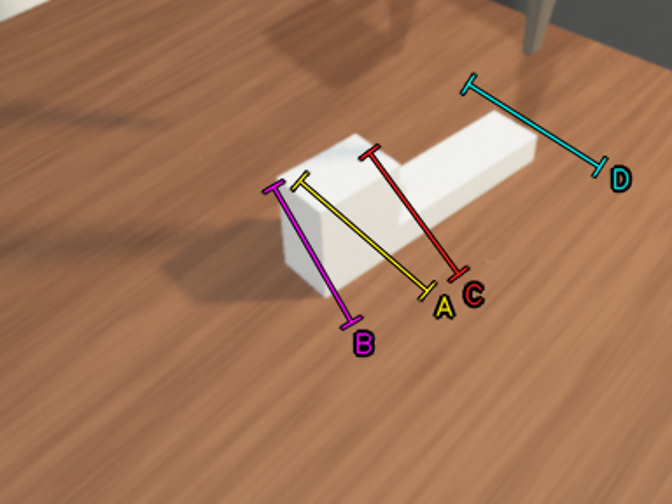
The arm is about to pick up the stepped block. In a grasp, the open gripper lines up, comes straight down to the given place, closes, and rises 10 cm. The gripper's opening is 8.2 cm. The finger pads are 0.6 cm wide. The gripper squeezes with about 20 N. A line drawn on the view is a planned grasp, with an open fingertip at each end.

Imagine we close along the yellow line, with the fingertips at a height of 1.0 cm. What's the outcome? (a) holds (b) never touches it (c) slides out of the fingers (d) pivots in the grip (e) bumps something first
a
